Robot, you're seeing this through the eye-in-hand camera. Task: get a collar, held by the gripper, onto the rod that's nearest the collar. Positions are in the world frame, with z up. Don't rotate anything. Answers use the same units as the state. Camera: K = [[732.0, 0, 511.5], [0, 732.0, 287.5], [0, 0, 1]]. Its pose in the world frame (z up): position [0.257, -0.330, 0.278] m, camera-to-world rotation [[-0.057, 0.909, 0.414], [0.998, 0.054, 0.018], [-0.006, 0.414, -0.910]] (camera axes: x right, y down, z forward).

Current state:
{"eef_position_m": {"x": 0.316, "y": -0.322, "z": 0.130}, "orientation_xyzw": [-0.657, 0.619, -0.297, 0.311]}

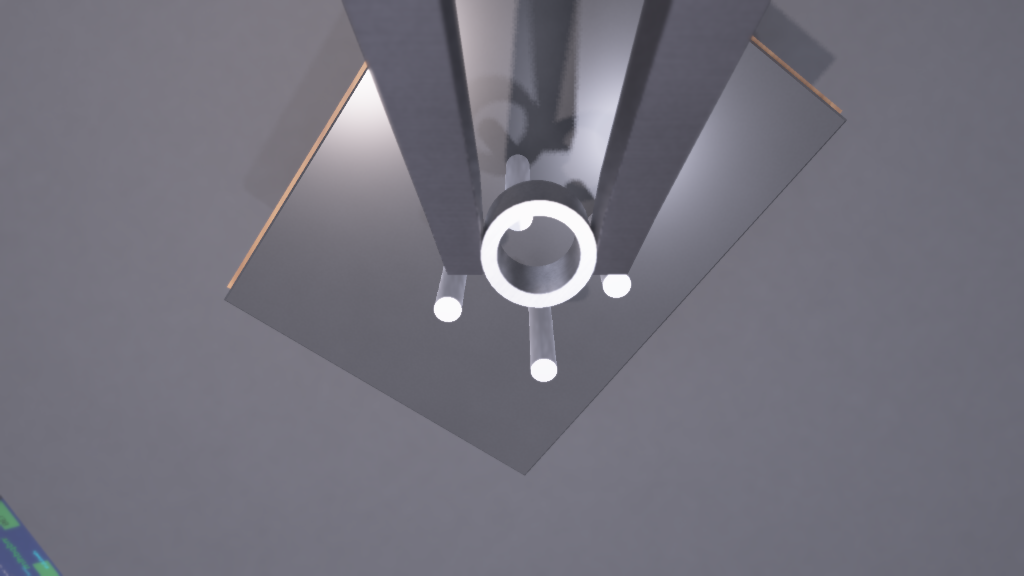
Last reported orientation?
[-0.657, 0.619, -0.297, 0.311]
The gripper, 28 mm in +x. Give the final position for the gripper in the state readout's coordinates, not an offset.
{"x": 0.344, "y": -0.322, "z": 0.130}
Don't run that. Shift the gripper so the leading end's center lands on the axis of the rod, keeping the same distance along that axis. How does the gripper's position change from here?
{"x": -0.002, "y": -0.004, "z": 0.000}
